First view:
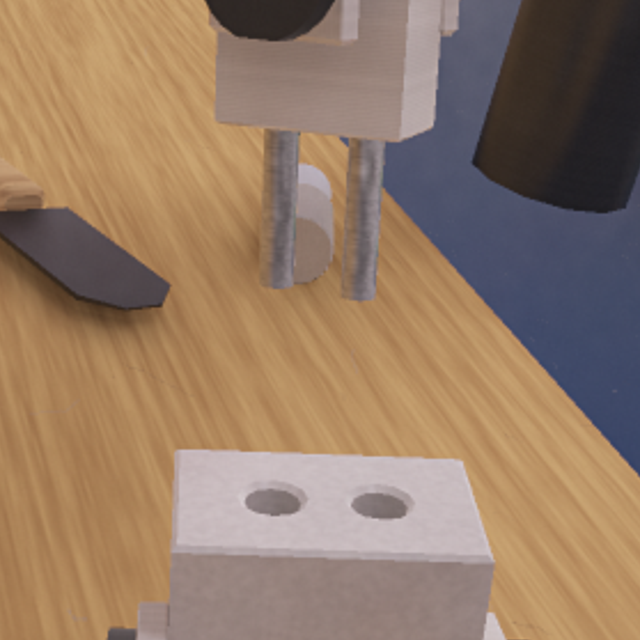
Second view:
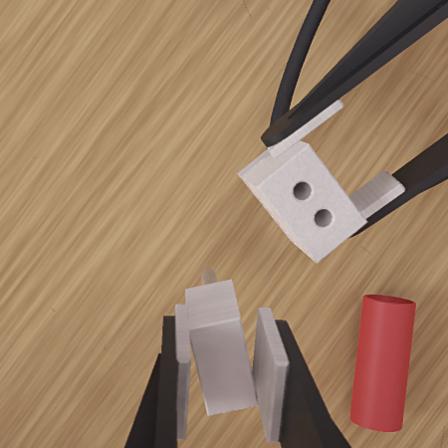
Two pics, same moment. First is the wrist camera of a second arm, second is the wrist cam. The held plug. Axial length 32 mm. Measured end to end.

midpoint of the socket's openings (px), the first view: (326, 499)
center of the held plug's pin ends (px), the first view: (316, 290)
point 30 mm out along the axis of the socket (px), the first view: (363, 104)
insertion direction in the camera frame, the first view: [-0.06, 0.89, 0.44]
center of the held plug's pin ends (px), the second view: (212, 292)
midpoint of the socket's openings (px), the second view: (313, 205)
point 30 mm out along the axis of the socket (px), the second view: (364, 235)
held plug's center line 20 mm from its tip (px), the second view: (219, 336)
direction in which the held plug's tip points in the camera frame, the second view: [-0.05, -0.28, 0.96]
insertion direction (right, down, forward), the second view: [-0.13, -0.18, 0.97]
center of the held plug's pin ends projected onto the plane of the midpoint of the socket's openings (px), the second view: (209, 285)
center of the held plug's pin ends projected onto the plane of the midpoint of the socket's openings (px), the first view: (312, 339)
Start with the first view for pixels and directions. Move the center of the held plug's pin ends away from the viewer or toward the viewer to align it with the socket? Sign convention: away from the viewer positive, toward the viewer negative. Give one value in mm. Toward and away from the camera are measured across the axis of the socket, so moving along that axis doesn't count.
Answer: -29.1
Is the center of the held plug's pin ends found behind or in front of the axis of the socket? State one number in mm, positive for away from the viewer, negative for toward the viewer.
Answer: 29.1
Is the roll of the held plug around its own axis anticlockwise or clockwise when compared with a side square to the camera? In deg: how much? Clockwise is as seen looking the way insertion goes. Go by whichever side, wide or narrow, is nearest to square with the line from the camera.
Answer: 21° clockwise
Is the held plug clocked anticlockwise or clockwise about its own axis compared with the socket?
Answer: clockwise
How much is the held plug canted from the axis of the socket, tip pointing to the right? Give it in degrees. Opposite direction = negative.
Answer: 2
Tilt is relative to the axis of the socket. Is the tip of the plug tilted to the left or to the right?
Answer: The tip is tilted to the right.
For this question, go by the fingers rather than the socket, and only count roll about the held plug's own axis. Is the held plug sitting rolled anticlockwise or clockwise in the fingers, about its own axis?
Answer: anticlockwise
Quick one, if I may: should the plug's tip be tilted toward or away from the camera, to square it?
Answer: Away
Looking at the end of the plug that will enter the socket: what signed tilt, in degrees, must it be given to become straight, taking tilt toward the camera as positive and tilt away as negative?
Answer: -7°
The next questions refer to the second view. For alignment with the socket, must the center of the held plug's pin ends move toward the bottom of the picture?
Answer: no
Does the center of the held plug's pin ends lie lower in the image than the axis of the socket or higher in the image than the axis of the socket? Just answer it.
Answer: lower
